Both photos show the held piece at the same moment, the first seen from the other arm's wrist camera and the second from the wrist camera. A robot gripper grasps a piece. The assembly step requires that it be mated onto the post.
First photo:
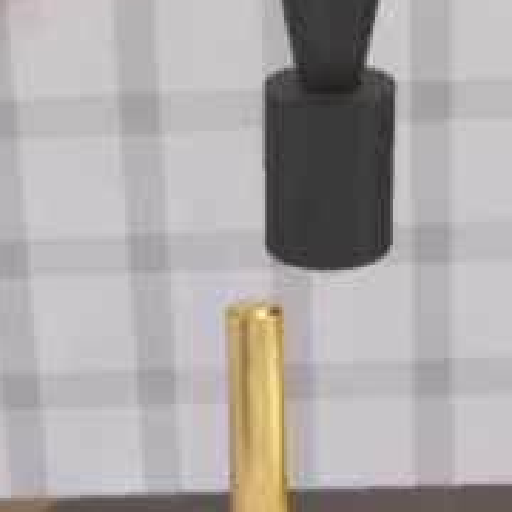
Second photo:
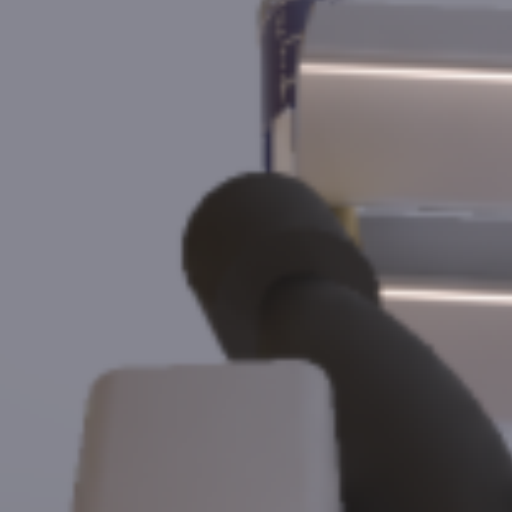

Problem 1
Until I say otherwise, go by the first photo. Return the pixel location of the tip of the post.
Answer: (253,304)

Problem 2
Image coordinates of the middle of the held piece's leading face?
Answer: (328,246)

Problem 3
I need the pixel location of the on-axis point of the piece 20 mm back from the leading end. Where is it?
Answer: (329,42)

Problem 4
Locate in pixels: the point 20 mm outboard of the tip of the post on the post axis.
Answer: (247,89)

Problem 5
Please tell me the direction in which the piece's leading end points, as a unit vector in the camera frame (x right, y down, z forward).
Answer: [0.03, 0.87, 0.49]

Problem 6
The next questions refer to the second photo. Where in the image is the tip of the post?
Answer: (336,329)

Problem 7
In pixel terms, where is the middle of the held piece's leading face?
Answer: (259,247)

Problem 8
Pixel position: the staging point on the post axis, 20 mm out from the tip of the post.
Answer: (343,416)

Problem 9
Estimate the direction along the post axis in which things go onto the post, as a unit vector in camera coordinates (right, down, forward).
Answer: [-0.05, -0.27, 0.96]

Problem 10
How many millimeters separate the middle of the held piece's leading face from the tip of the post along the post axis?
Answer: 3.7 mm

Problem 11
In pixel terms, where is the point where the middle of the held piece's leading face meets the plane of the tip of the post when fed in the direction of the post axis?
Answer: (259,233)

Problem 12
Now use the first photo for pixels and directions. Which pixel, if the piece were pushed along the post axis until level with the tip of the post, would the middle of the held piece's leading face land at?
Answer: (328,284)

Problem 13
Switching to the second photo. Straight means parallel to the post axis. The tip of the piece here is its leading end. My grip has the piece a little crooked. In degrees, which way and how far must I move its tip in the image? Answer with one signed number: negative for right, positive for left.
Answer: -9°

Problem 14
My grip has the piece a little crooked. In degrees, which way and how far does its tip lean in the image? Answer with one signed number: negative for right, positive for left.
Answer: 9°

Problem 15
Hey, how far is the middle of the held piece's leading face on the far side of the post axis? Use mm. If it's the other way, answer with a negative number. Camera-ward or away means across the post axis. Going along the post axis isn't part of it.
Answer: -8.0
